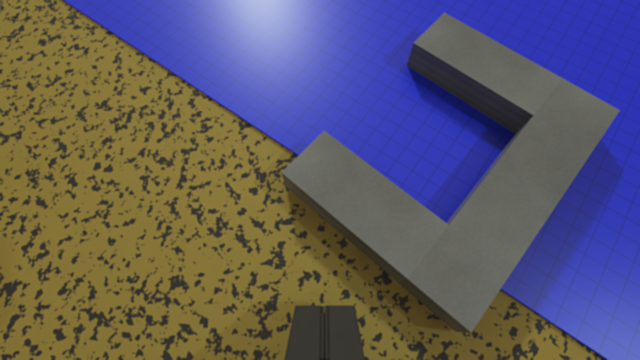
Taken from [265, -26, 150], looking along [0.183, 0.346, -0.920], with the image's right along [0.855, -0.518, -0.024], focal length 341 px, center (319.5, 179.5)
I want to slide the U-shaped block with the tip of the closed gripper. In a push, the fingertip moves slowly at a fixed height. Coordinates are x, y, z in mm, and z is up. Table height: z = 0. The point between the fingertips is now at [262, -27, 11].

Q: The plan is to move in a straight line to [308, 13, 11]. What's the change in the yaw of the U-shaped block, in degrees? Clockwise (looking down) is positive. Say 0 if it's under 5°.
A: 13

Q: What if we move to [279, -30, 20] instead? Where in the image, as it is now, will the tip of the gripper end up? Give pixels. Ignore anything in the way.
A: [368, 312]

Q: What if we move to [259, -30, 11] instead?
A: [321, 343]

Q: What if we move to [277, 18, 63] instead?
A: [287, 158]
